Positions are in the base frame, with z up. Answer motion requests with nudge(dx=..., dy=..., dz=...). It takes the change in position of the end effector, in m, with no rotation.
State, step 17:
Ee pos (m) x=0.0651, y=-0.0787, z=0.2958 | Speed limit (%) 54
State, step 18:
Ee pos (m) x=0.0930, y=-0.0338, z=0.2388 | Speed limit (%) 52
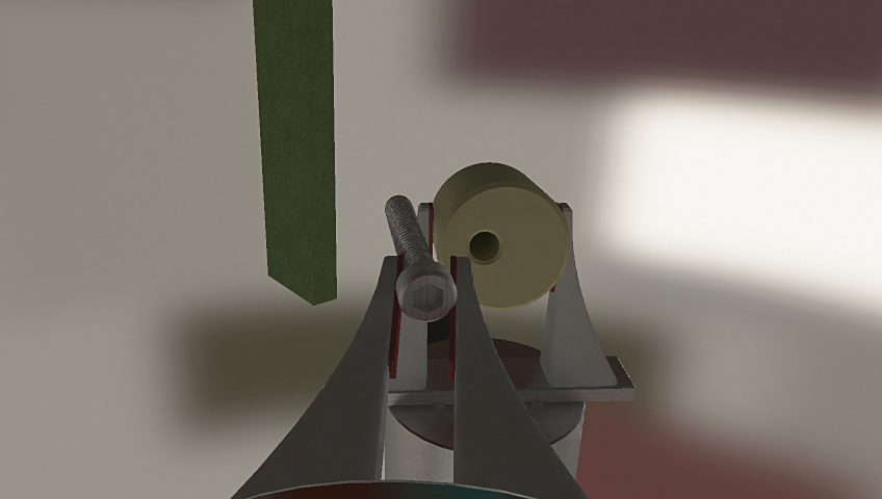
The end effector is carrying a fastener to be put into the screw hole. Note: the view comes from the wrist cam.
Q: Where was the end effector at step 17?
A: x=0.0651, y=-0.0787, z=0.2958

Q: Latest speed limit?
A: 52%

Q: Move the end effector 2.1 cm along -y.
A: nudge(dx=0.0000, dy=-0.0210, dz=0.0000)
